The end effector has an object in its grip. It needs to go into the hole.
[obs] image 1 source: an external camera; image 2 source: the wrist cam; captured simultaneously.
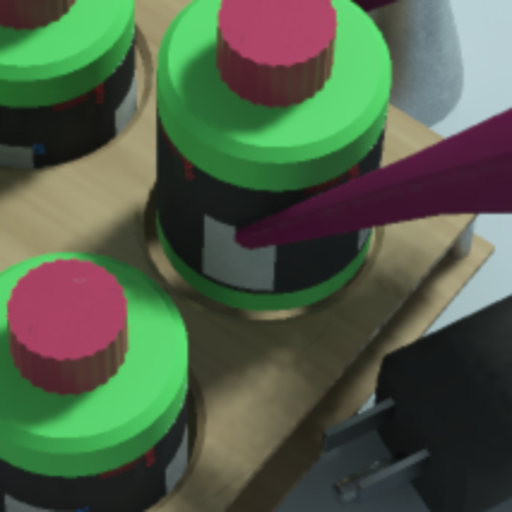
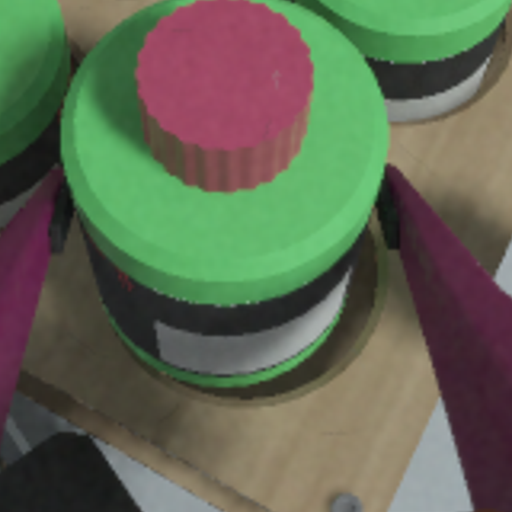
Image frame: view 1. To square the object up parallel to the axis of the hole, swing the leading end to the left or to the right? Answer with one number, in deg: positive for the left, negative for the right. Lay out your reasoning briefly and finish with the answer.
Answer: Leading end at (264,225)
50 mm back along its center line: (274,68)
If it were straight, that would be at (272,70)
The difference has a component of 2.2 px to the right
At about 5.59 px/mm, that's 2.2 / 5.59 = 0.4 mm
Its tail end leans asin(0.4 / 50) = 0° that way
So: 0
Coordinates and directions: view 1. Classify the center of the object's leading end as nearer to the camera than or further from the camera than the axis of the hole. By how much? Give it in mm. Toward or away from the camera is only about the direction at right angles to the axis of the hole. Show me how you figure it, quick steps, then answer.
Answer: View 1: leading end at (264,225), hole at (260,217)
View 2: leading end at (224,263), hole at (244,261)
Let g be the gap along the axis, d the offset away from view 1's camera, and s the offset to the right in view 1
s ≈ 0.9 mm
In view 1 it looks -1.5 mm out along the axis: 0.56 g + 0.83 d = -1.5
In view 2 it looks -3.4 mm across the axis (right is positive): 0.99 d + 0.13 s = -3.4
Solving: g = 2.6 mm, d = -3.6 mm
So: nearer, 3.6 mm
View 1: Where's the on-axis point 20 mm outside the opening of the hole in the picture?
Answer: (262,158)
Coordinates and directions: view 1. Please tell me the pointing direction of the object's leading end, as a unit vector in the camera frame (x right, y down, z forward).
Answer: [-0.07, 0.55, 0.83]
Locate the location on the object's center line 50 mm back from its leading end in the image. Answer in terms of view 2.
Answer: (224,126)
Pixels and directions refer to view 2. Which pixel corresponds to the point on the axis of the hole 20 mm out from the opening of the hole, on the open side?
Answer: (245,215)
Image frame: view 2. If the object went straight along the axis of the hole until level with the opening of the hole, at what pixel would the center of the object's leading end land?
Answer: (224,269)
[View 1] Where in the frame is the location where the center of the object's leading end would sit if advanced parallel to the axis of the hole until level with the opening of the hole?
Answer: (264,233)
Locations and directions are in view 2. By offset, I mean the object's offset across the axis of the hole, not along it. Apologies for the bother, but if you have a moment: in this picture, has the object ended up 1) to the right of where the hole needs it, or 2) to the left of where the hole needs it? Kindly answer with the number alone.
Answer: 2
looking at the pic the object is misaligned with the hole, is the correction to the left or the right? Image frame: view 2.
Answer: to the right
